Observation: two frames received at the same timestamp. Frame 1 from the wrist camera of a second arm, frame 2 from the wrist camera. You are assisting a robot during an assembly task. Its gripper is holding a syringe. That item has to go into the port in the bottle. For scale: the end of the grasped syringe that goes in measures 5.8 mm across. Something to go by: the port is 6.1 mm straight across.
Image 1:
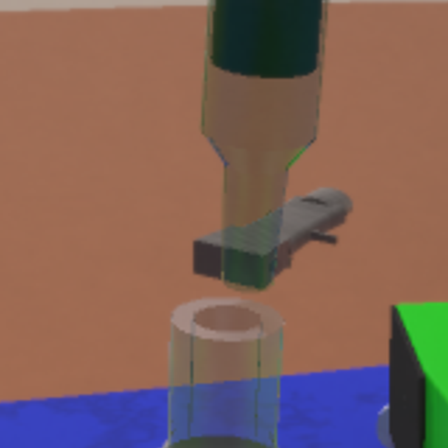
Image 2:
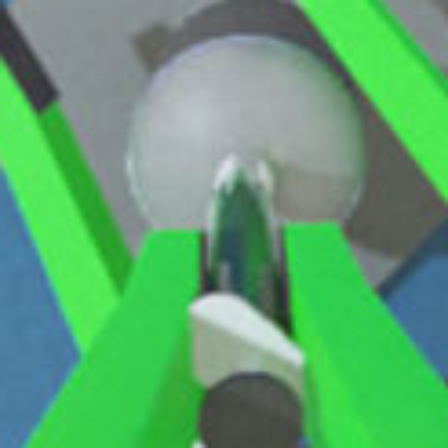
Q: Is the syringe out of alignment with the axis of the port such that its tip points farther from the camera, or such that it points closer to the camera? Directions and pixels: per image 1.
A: Farther
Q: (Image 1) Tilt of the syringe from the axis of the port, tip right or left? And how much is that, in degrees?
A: Left, 2°
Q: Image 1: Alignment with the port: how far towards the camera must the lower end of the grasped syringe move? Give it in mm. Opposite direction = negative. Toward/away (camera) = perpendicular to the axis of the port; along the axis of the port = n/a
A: 3.7
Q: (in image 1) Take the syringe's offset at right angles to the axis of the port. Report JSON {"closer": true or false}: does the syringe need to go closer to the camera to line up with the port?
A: {"closer": true}
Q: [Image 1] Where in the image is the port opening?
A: (227, 318)
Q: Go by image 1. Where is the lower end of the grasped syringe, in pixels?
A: (247, 281)
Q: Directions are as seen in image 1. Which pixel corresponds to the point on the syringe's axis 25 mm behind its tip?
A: (267, 12)
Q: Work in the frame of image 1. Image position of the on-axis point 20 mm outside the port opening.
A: (236, 99)
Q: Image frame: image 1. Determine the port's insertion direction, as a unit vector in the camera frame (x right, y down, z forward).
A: [-0.03, 0.95, 0.33]
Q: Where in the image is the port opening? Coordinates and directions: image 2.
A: (241, 199)
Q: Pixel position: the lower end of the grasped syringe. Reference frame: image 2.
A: (240, 181)
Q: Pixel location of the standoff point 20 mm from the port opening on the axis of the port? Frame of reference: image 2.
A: (237, 237)
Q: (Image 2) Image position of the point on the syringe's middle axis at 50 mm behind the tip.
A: (245, 297)
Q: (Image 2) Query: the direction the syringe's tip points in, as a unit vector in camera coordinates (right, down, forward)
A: [-0.03, -0.29, 0.96]
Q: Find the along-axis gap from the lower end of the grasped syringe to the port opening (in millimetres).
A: 2.1 mm
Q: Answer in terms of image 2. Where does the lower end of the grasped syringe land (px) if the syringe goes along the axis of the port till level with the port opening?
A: (240, 177)
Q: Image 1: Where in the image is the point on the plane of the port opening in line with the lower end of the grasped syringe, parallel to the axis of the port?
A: (246, 303)
